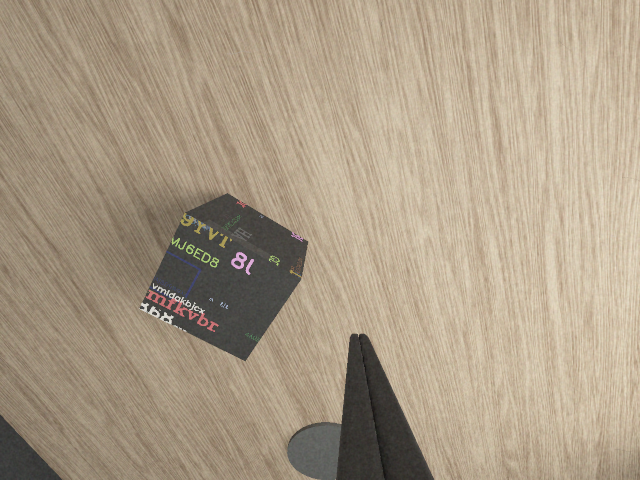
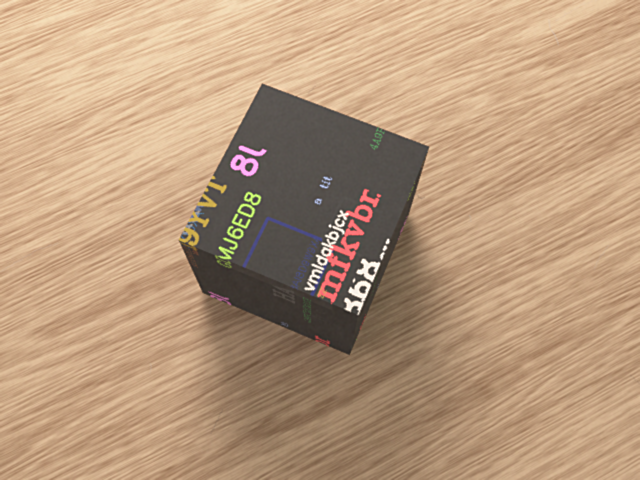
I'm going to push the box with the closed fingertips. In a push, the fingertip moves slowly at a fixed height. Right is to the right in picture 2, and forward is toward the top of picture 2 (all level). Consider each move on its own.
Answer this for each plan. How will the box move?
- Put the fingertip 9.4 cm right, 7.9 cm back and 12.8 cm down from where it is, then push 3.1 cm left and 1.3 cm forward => It slides, and turns counterclockwise by about 15° (seen from above).
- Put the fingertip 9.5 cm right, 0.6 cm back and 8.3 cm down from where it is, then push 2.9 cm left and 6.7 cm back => It slides, and turns clockwise by about 25° (seen from above).
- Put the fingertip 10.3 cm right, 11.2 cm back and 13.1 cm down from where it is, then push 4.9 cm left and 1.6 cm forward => It slides, and turns clockwise by about 10° (seen from above).
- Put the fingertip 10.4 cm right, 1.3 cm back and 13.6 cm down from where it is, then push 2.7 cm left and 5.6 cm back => It slides, and turns clockwise by about 25° (seen from above).
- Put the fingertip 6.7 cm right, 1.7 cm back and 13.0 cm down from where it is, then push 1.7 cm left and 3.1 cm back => It slides along with almost no turn.
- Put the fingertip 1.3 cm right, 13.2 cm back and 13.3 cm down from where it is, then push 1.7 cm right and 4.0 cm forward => It slides along with almost no turn.
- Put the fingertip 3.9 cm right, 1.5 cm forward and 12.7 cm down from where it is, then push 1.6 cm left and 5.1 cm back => It slides, and turns counterclockwise by about 15° (seen from above).
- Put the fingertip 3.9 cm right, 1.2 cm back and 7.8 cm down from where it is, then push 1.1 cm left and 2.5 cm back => It slides, and turns counterclockwise by about 10° (seen from above).
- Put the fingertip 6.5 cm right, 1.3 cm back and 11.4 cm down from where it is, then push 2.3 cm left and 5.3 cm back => It slides along with almost no turn.
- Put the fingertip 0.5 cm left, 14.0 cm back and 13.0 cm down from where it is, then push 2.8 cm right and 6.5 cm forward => It slides, and turns clockwise by about 20° (seen from above).
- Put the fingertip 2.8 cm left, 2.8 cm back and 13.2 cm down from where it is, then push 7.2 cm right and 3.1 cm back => It slides, and turns clockwise by about 25° (seen from above).
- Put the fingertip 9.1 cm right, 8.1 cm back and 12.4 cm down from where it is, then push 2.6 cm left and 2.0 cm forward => It slides, and turns counterclockwise by about 20° (seen from above).
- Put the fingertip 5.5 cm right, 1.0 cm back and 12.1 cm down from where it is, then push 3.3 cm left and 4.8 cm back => It slides, and turns counterclockwise by about 30° (seen from above).
